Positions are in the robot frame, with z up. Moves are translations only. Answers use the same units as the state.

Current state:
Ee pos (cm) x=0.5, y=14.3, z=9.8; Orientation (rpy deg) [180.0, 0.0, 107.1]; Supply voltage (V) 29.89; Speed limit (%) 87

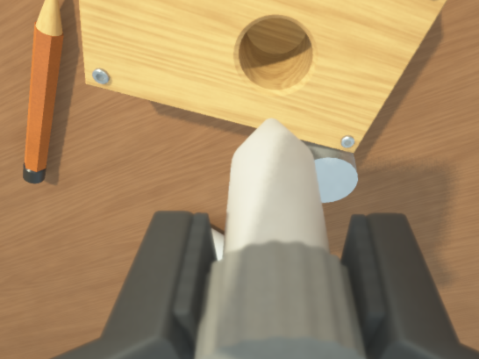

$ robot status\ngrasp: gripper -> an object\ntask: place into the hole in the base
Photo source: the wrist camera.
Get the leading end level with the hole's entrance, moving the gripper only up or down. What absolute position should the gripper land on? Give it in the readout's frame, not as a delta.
x=0.5, y=14.3, z=7.2
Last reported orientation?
[180.0, 0.0, 107.1]
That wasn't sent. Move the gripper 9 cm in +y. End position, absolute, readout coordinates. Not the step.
x=0.5, y=23.3, z=9.8
